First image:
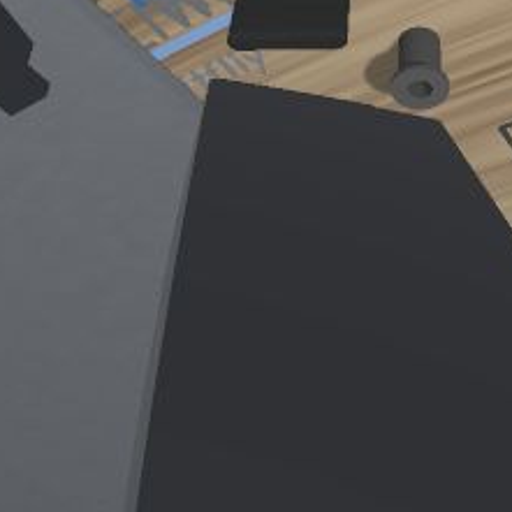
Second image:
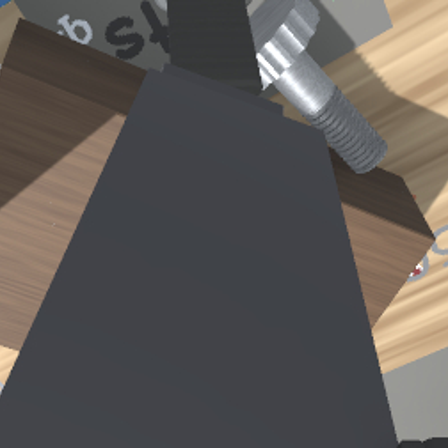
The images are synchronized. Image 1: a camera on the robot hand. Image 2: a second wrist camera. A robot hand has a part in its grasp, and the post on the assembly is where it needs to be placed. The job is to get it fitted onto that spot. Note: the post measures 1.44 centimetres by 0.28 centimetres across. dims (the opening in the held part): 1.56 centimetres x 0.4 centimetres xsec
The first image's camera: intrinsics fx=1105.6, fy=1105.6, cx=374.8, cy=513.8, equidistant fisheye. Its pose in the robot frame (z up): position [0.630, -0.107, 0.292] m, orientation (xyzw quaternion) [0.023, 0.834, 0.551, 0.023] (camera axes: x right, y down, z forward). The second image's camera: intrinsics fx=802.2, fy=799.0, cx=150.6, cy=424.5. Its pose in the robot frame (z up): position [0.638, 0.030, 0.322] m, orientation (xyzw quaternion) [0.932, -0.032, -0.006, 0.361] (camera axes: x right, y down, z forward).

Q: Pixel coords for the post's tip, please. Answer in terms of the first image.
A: (286, 43)
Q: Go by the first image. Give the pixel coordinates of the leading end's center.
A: (290, 115)
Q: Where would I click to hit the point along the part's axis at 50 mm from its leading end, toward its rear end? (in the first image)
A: (336, 439)
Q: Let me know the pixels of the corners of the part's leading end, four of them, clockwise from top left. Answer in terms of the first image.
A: (217, 76), (376, 104), (359, 153), (204, 127)
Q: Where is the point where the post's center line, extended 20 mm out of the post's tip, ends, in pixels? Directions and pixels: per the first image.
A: (273, 150)
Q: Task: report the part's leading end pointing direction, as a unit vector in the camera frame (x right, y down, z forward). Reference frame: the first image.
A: [-0.13, -0.79, 0.60]
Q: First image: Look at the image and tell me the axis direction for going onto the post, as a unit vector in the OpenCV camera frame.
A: [0.01, -0.86, 0.51]
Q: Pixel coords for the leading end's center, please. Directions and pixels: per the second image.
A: (216, 103)
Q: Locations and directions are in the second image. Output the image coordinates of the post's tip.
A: (217, 90)
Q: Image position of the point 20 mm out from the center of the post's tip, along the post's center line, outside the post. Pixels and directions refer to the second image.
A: (227, 160)
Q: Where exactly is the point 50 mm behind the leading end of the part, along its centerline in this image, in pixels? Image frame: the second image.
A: (179, 372)
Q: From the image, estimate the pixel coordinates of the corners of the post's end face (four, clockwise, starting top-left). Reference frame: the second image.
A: (177, 86), (258, 86), (257, 94), (176, 95)
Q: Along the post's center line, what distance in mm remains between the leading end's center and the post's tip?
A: 9.9 mm
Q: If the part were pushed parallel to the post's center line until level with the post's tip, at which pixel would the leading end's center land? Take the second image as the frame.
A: (212, 70)
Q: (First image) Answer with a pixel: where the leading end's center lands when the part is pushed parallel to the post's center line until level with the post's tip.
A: (296, 65)
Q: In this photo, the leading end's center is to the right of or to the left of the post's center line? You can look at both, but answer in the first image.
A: right
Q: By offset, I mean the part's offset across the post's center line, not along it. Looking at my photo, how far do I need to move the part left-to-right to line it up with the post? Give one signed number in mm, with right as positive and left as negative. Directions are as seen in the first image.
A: -1.4 mm
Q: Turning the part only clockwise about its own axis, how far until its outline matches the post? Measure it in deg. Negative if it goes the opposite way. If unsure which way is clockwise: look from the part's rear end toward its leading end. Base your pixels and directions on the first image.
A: -18
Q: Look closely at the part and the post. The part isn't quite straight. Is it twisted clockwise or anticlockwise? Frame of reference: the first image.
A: clockwise
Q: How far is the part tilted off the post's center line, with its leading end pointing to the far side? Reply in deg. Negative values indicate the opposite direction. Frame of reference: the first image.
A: 8
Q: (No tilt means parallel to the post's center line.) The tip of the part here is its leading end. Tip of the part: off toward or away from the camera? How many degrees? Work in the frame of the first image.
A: Away, 8°
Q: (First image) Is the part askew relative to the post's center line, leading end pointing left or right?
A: left
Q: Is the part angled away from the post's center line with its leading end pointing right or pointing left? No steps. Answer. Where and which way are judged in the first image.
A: left
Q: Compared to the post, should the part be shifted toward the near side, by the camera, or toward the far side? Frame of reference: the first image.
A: Toward the near side, 3.1 mm.
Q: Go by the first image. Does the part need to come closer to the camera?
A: Yes.
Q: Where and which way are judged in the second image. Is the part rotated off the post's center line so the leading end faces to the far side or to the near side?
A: near side
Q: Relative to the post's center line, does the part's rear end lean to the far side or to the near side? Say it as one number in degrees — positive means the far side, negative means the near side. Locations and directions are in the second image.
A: 5
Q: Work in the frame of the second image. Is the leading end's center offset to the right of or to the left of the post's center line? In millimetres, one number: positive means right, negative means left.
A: -0.3
